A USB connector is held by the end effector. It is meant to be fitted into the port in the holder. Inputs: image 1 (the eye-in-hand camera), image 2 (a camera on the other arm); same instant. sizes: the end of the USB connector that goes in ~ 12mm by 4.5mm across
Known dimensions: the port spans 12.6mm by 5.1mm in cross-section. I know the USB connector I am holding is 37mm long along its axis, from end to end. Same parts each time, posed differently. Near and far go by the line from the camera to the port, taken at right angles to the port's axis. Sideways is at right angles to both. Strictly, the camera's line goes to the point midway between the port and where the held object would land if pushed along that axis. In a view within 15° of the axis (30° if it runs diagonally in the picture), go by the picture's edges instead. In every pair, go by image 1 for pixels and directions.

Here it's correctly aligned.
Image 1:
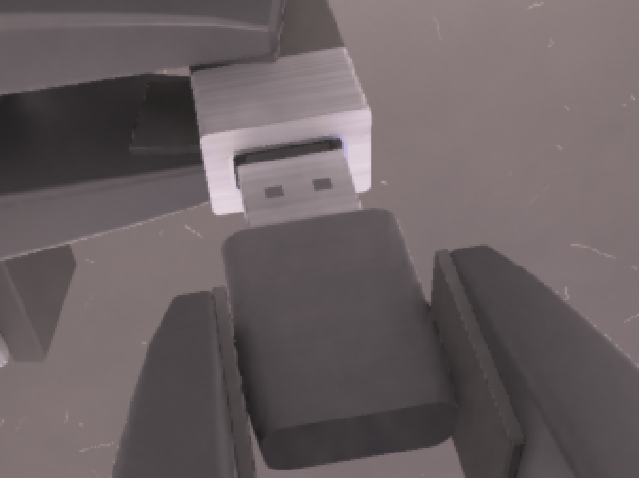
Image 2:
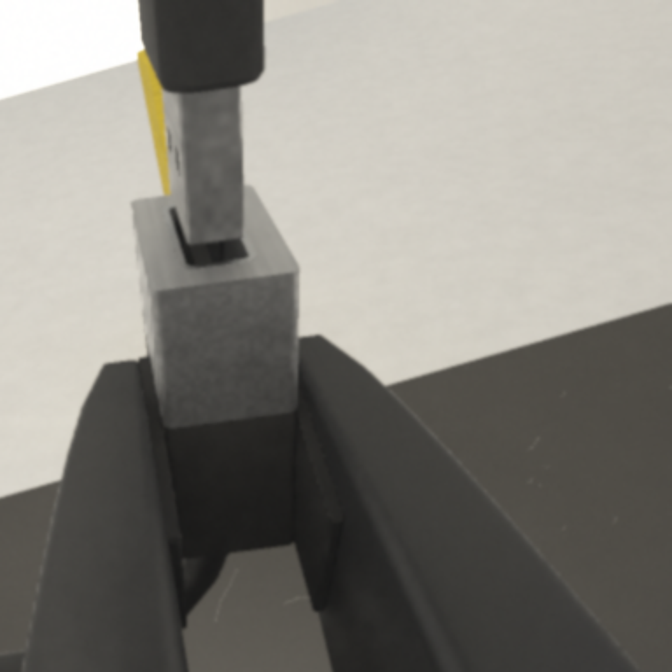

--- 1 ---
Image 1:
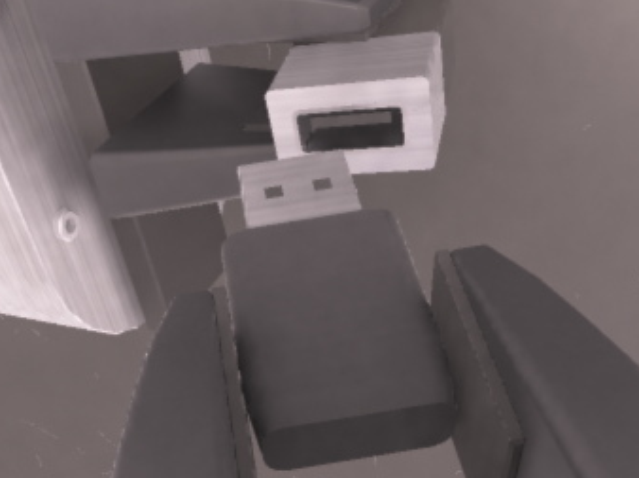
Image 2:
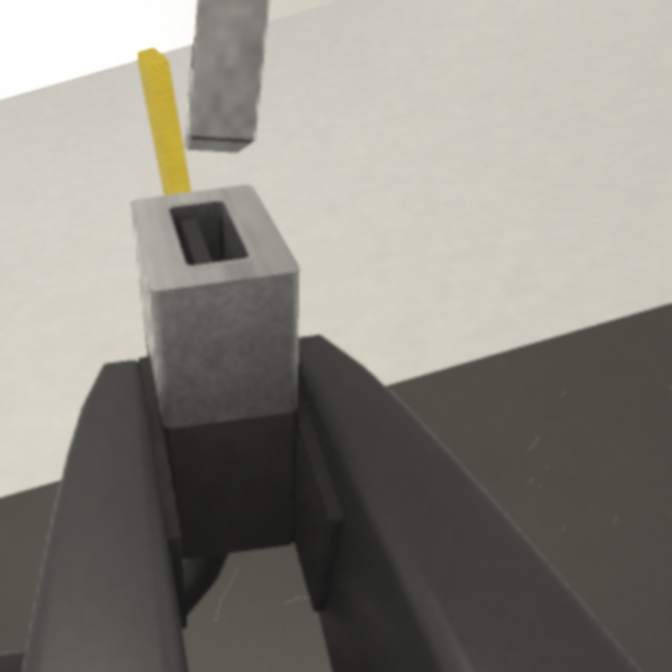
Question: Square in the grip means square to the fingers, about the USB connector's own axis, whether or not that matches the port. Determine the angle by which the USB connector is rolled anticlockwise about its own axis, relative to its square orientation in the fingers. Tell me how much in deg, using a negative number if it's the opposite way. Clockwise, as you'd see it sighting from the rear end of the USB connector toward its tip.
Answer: 0
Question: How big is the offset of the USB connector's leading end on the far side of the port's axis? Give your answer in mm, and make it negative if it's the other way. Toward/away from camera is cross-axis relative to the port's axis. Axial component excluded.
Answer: 2.9
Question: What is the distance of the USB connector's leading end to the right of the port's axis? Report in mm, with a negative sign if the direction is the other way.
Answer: -4.5
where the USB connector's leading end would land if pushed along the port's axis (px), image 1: (306, 136)
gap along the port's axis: 8.7 mm

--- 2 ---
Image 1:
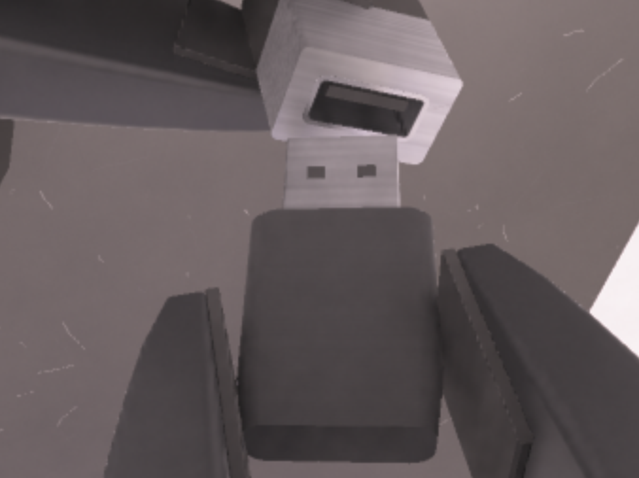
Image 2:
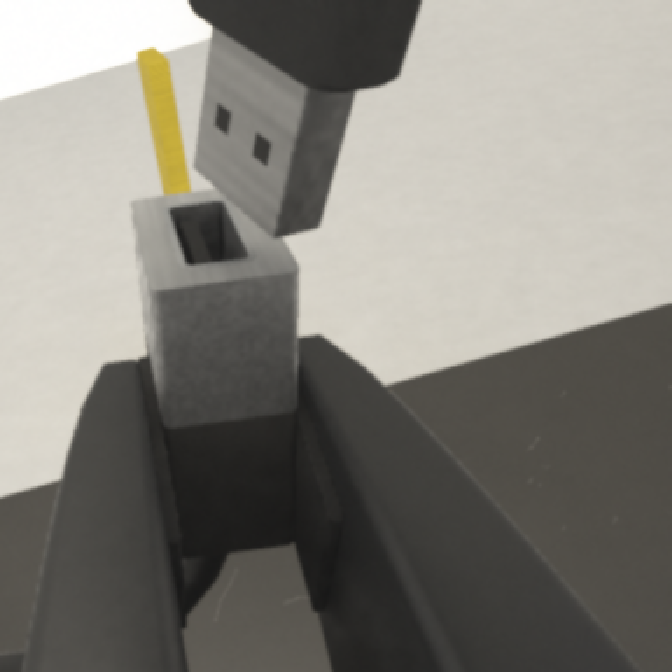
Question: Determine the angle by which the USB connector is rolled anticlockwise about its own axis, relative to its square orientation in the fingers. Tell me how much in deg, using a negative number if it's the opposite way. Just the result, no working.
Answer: 1
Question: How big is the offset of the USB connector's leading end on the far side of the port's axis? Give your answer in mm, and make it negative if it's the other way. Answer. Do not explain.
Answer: 1.5
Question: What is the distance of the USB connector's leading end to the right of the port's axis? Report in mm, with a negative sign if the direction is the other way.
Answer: -4.0
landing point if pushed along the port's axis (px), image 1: (336, 133)
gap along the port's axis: 3.2 mm

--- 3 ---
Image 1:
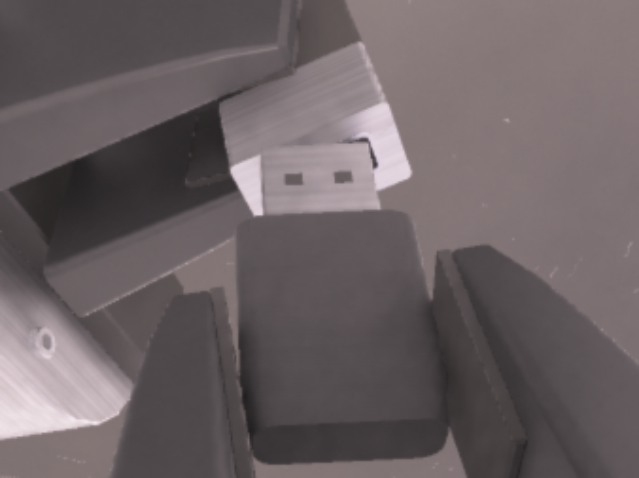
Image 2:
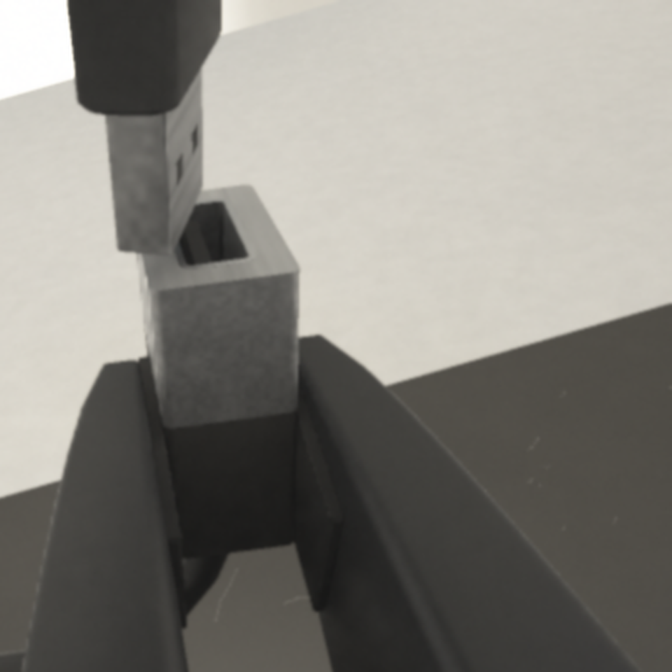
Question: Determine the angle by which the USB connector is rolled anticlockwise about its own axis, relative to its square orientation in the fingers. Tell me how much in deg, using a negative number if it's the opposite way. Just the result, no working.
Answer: -4
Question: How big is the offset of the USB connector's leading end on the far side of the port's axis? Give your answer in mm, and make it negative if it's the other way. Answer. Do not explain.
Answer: -3.6
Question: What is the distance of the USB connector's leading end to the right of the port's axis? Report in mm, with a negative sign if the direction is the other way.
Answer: -0.6
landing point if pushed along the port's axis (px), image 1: (310, 150)
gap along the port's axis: 1.8 mm

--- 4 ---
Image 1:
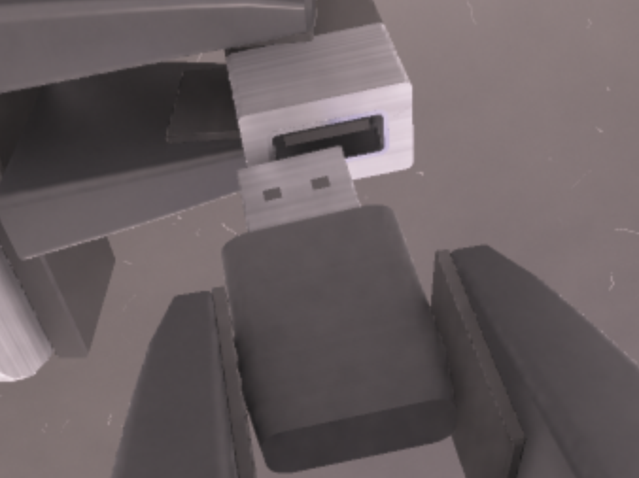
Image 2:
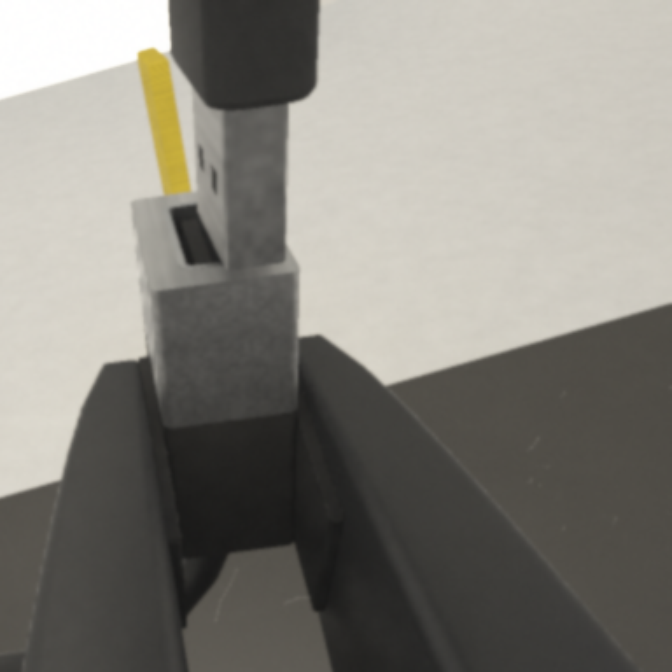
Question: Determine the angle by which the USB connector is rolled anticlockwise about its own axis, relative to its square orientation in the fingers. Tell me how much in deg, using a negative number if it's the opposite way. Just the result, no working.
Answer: 5
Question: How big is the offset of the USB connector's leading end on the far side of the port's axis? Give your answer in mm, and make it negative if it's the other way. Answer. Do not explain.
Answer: 1.3
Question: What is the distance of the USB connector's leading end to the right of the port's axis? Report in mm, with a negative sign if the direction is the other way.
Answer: -5.0
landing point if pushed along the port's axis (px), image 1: (289, 165)
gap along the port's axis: 1.3 mm

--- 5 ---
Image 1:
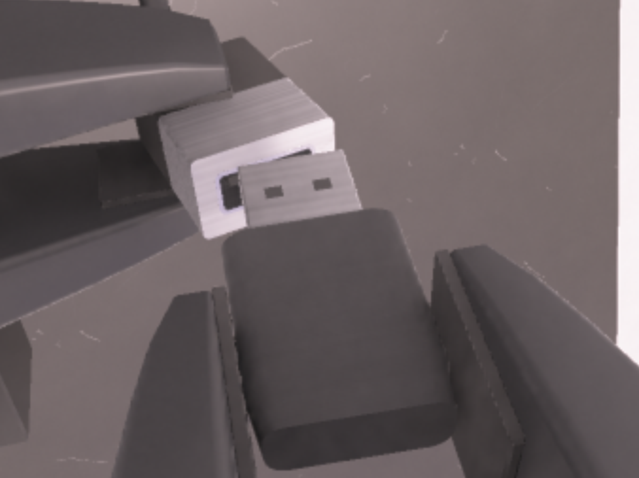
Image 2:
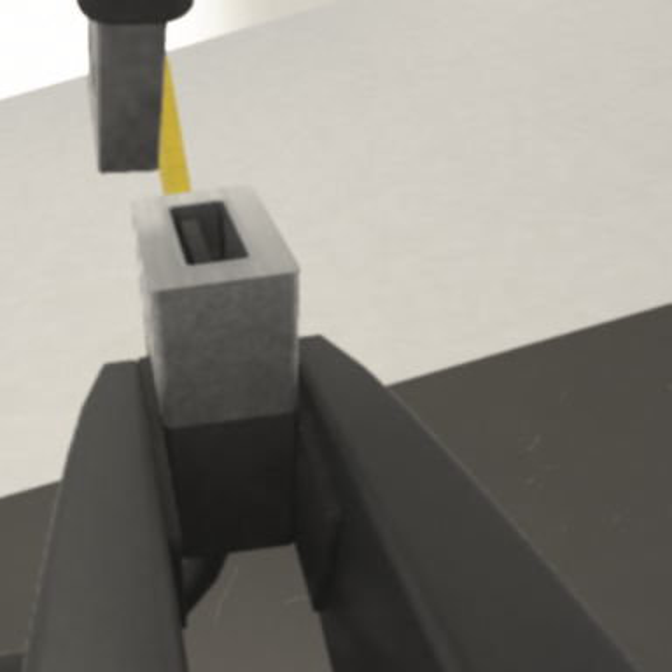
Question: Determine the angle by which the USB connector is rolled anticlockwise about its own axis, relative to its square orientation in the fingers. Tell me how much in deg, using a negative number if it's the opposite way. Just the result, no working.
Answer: 0
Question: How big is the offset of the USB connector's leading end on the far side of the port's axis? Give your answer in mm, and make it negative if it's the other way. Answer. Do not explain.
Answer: -5.6
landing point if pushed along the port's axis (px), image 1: (259, 136)
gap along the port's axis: 9.5 mm
